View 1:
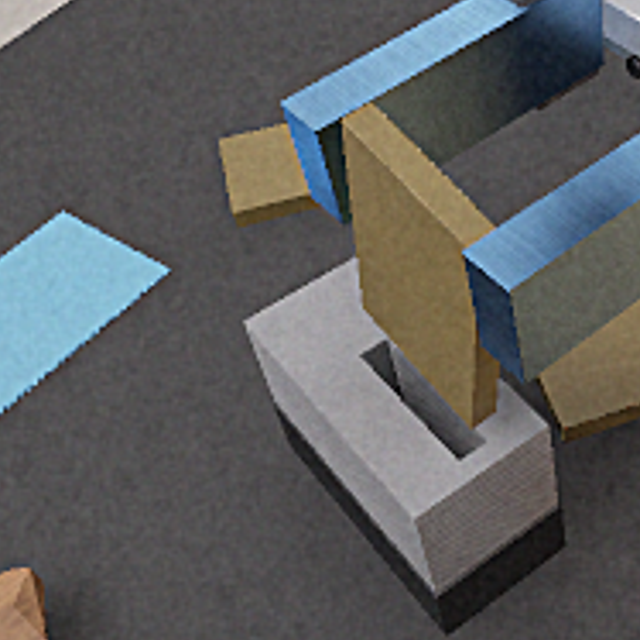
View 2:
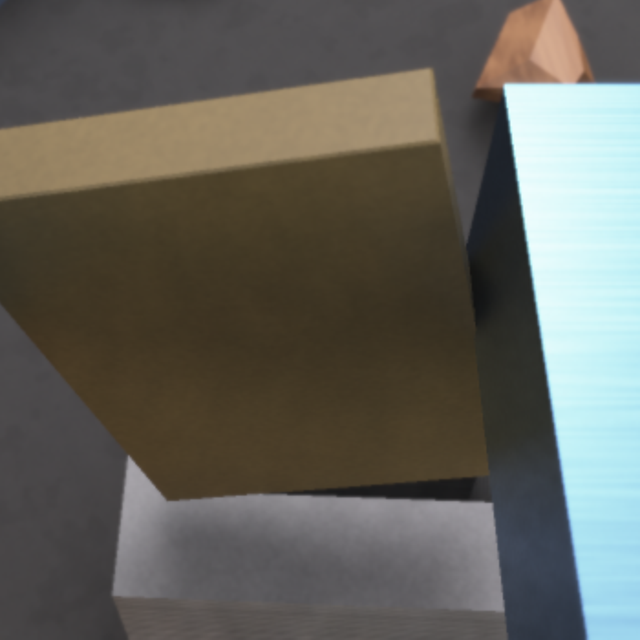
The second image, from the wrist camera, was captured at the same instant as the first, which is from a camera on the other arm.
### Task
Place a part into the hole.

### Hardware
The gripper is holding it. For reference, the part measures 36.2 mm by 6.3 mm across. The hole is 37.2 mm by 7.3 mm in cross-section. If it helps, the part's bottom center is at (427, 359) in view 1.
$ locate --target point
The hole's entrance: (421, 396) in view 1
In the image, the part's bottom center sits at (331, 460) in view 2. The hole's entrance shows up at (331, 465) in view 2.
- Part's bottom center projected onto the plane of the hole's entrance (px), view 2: (327, 493)
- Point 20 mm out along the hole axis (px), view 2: (338, 393)
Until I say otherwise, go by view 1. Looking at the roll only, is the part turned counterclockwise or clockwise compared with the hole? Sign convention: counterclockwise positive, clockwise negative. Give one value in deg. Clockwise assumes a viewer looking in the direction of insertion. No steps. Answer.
2
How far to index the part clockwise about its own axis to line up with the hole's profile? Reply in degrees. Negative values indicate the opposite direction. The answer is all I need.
2
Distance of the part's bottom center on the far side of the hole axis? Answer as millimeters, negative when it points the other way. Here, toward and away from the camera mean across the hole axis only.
1
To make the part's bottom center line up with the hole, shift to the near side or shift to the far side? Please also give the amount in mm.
1 mm to the near side
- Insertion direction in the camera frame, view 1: [0.06, 0.67, 0.74]
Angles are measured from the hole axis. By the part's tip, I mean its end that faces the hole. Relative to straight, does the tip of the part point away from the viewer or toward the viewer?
away
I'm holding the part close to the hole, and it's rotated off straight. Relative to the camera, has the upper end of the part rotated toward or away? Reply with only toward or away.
toward
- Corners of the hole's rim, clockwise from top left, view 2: (174, 430), (490, 441), (494, 502), (168, 490)
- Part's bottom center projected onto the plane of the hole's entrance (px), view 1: (434, 389)
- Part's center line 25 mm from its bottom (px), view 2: (280, 358)
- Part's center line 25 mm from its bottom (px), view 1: (426, 292)
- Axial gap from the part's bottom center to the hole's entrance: 10 mm
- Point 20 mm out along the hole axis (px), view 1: (406, 334)
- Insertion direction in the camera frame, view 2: [0.00, 0.59, 0.81]
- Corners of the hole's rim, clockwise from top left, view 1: (359, 355), (387, 338), (487, 441), (458, 461)
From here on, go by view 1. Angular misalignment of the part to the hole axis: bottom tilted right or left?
Left
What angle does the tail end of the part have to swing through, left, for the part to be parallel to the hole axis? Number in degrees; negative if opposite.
5
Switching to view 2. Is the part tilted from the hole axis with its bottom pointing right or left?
Right
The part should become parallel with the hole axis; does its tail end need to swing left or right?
Right
